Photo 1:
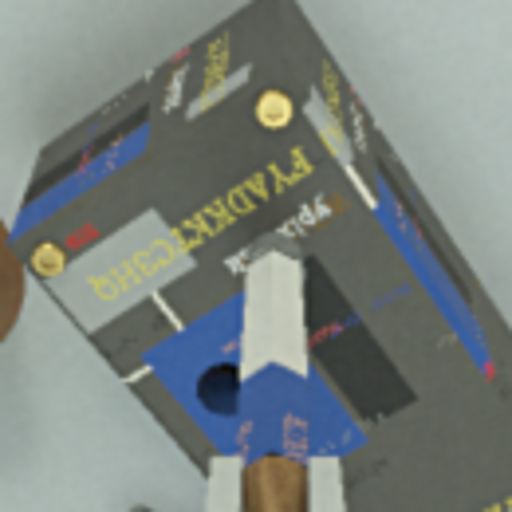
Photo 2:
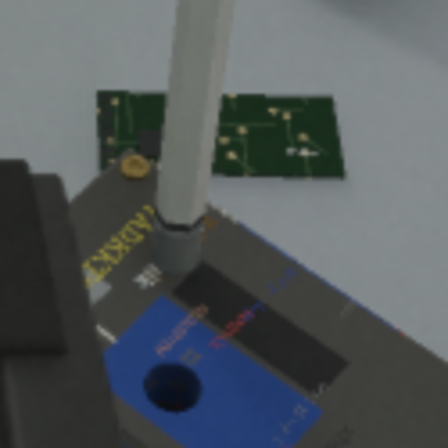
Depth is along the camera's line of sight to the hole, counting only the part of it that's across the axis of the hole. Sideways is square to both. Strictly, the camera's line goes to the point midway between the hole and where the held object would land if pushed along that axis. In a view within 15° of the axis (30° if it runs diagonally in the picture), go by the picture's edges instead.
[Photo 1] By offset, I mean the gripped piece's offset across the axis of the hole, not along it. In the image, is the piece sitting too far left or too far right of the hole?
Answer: Right

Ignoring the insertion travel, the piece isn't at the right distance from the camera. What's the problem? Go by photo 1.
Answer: It's too close to the camera.

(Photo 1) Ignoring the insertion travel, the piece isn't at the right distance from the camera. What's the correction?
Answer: Move it farther from the camera.

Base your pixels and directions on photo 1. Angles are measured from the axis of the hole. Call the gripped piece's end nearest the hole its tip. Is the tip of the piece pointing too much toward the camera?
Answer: No
